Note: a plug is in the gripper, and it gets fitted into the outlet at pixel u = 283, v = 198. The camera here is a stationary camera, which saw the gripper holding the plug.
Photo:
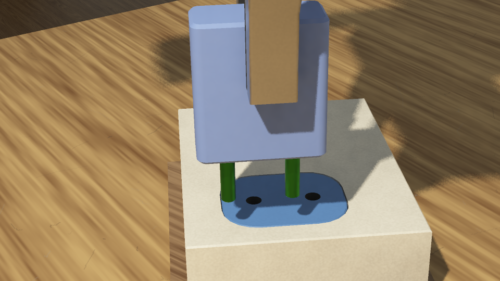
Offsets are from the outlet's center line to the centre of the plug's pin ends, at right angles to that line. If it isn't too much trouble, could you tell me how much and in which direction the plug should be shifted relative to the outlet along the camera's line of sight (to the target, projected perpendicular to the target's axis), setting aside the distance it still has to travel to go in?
18.1 mm away from the camera
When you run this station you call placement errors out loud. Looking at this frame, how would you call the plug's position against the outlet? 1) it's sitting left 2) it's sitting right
1
